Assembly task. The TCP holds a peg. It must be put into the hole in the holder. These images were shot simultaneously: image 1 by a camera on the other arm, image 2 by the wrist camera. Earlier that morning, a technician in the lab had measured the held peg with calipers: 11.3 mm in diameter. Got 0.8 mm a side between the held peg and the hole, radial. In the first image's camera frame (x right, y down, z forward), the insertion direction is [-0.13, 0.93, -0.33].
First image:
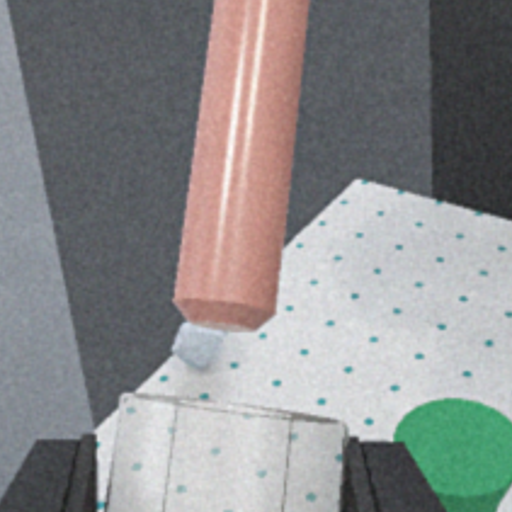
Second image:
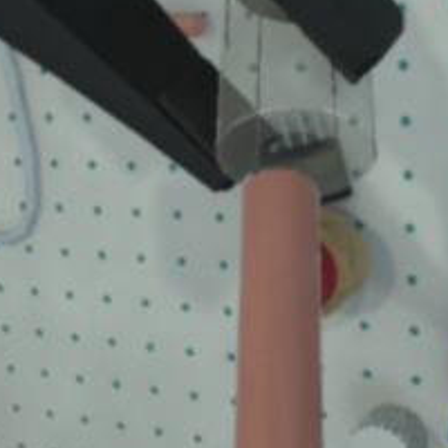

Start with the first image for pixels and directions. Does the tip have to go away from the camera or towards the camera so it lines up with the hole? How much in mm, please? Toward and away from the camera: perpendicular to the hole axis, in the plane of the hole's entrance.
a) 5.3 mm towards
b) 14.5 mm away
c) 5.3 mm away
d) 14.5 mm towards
c
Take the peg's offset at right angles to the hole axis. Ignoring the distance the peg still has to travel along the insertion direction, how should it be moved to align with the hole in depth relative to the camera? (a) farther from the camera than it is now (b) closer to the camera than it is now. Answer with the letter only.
a
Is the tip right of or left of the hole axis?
left
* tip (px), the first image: (222, 327)
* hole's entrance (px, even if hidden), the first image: (234, 408)
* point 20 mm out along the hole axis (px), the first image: (254, 231)
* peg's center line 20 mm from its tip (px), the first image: (243, 151)
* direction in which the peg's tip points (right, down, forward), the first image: [-0.13, 0.93, -0.33]
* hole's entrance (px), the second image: (296, 156)
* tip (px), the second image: (280, 180)
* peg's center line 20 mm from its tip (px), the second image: (279, 301)
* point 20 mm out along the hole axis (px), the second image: (297, 268)
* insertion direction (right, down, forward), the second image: [0.00, -0.83, 0.56]
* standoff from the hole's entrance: 8.1 mm
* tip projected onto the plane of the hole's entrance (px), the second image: (280, 137)
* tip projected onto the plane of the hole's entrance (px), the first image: (213, 403)
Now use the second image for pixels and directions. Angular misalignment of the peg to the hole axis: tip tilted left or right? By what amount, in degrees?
0.0 deg
